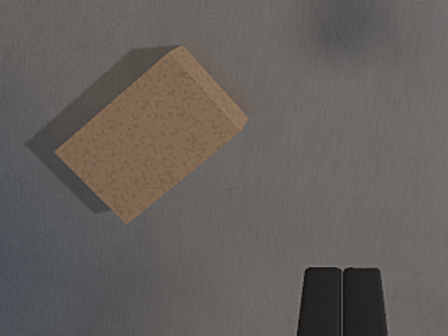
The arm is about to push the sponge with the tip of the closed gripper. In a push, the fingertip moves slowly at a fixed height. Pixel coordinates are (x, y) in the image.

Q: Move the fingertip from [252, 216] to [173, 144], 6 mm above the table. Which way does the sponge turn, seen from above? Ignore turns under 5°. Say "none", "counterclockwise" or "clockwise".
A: none
